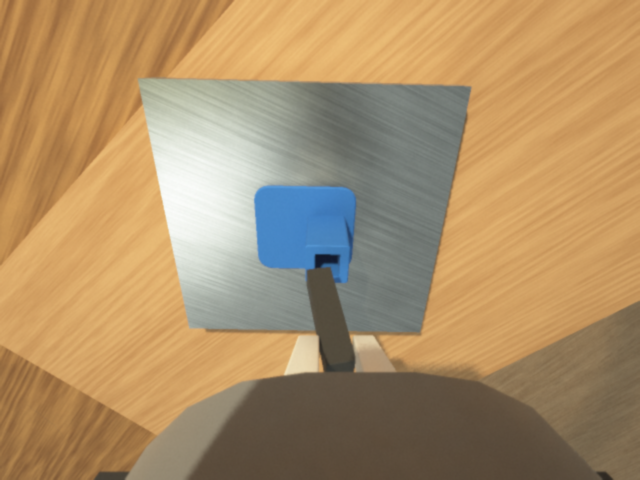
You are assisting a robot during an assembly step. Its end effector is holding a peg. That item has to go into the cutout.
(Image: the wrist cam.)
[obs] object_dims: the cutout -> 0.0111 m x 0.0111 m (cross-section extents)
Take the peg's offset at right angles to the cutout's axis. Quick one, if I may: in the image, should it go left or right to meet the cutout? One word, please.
right

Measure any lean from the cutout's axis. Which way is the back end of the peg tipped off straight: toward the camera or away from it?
The back end is tipped away from the camera.

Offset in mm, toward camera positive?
1.2 mm

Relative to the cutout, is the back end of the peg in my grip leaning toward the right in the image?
Yes
